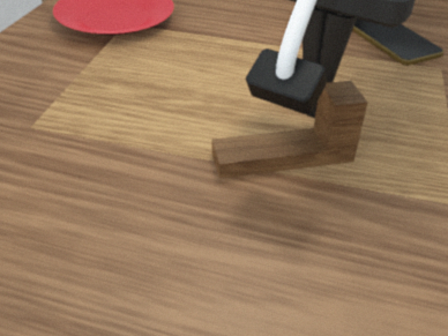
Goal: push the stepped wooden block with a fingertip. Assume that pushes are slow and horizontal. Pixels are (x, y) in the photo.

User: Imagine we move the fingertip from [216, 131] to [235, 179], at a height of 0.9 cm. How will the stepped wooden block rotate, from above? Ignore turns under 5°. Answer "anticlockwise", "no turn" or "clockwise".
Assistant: anticlockwise
